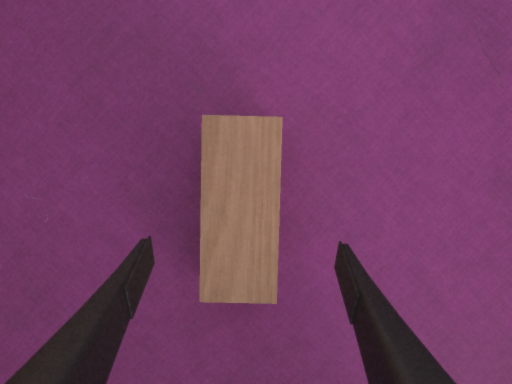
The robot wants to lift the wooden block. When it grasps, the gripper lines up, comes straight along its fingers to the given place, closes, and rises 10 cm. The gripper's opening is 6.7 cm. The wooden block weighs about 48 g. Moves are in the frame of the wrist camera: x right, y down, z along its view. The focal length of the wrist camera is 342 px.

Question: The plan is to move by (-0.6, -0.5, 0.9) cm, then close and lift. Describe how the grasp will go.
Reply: The fingers miss it, and close on air.
